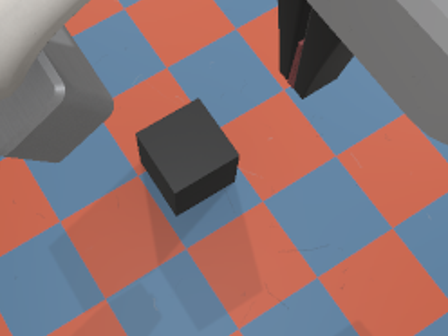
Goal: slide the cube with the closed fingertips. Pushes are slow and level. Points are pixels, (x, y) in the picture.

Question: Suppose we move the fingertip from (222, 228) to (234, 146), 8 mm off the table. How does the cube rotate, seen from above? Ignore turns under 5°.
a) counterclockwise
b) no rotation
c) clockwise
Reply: a
